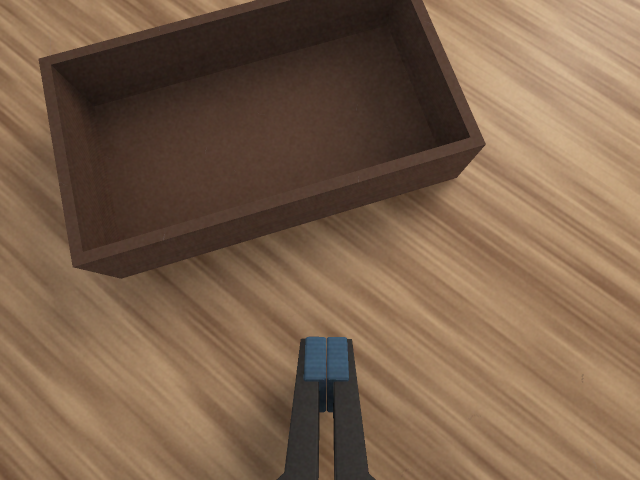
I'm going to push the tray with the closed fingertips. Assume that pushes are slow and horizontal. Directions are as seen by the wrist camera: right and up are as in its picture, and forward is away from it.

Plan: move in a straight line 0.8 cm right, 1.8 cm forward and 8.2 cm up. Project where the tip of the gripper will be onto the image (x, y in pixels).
[345, 134]

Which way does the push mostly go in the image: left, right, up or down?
up

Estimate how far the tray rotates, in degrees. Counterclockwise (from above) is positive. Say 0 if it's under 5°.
22

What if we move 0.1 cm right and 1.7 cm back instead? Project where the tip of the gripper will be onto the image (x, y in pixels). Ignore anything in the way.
[329, 371]
